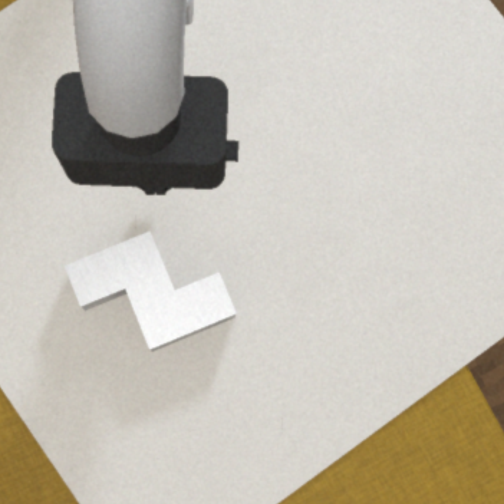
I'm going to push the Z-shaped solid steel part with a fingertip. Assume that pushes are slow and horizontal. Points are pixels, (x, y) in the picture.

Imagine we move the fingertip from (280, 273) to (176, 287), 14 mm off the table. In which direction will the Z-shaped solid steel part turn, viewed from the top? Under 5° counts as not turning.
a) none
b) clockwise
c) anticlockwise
a
